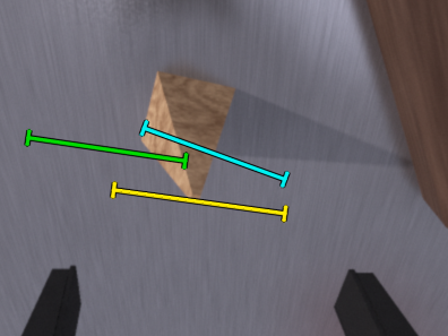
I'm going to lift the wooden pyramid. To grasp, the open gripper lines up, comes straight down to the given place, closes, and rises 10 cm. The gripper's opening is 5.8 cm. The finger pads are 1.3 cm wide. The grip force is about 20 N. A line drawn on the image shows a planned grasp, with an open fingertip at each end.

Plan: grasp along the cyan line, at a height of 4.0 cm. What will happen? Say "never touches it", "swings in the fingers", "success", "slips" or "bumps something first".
success
